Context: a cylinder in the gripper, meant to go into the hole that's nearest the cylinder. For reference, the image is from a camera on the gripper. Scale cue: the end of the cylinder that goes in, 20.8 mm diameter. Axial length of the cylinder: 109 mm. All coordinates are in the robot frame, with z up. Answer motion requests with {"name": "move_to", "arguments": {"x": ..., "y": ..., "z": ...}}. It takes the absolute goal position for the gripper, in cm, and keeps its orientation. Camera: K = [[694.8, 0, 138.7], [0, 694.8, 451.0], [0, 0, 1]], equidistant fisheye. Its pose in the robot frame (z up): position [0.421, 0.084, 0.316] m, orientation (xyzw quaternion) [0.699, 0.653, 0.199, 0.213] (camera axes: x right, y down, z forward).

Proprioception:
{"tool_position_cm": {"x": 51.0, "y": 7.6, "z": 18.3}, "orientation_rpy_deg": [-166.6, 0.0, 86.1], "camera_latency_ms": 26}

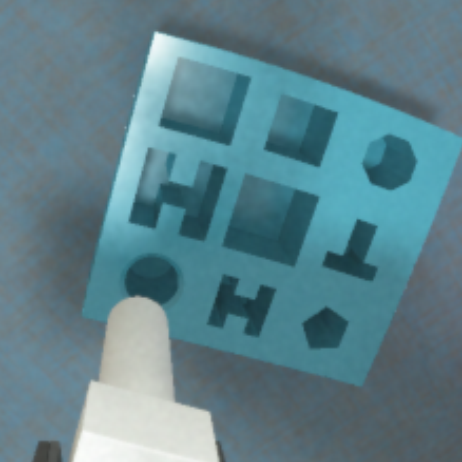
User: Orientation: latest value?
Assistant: [-166.6, 0.0, 86.1]
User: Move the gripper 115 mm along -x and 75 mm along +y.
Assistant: {"name": "move_to", "arguments": {"x": 39.5, "y": 15.1, "z": 18.3}}
